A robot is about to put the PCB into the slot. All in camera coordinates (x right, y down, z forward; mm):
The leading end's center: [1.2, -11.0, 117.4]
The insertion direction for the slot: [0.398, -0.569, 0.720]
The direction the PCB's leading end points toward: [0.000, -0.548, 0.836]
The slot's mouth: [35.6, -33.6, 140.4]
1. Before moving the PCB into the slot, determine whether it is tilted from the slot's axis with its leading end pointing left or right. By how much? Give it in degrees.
Left, 23.4 degrees
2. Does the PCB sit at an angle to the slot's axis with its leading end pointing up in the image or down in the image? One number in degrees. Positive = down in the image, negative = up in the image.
5.1
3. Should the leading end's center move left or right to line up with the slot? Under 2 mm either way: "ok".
Right
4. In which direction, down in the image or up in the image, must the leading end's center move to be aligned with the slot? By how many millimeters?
Up, 3.5 mm
